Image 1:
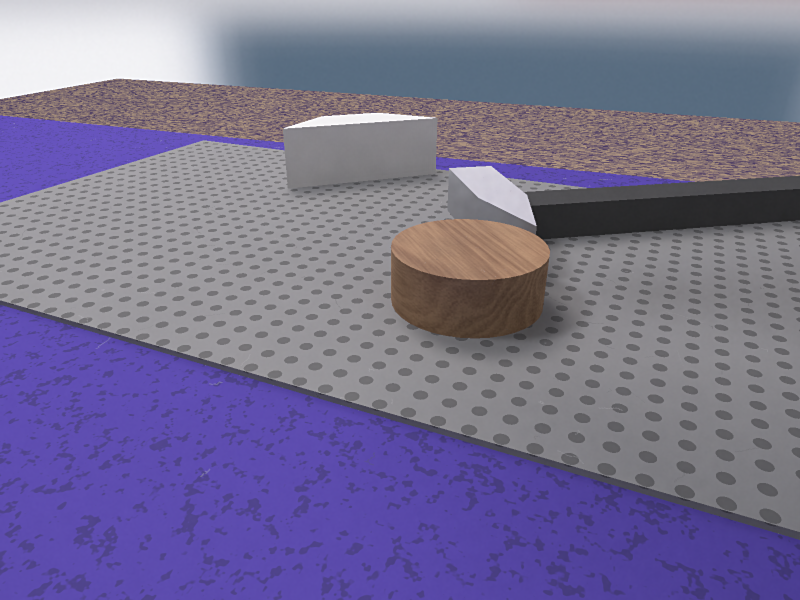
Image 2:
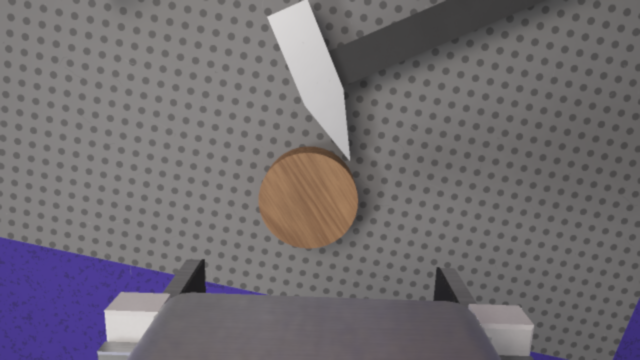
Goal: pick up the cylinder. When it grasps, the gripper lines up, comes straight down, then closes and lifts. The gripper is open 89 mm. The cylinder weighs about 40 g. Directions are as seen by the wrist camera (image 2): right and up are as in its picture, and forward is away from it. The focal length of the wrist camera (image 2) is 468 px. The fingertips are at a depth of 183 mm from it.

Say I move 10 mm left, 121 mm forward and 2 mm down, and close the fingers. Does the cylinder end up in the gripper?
No

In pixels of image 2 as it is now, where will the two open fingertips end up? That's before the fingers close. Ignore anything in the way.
(235, 246) and (373, 251)
